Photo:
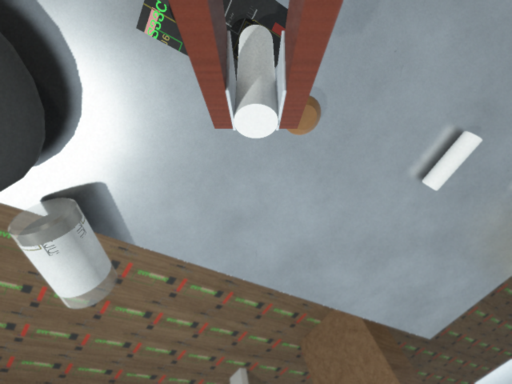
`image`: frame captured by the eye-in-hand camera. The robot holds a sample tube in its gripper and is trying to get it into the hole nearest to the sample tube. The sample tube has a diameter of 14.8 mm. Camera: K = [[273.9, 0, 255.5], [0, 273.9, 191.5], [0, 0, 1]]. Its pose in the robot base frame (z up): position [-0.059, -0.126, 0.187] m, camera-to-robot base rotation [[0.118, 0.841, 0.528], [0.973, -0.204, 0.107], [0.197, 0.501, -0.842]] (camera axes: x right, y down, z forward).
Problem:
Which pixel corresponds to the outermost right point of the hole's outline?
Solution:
(264, 39)
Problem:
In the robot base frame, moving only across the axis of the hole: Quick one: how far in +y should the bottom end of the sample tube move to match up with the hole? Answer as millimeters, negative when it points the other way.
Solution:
-2
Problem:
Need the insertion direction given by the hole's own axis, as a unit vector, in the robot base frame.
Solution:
[0.00, 0.00, -1.00]
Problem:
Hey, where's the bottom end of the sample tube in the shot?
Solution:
(256, 41)
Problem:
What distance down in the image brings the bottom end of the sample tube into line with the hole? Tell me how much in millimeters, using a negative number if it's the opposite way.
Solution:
0
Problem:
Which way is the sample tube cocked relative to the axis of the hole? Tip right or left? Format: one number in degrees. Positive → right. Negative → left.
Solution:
10.3
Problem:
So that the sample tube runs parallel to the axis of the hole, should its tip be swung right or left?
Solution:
Left
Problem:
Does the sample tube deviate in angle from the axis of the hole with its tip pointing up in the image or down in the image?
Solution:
Up
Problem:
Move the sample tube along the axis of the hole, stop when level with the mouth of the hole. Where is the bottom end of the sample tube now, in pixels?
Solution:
(251, 40)
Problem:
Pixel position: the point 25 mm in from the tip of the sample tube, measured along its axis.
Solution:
(256, 74)
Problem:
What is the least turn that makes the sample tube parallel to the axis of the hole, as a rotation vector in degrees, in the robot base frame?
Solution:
[-14, -24, 0]
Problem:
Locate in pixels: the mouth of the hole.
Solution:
(247, 39)
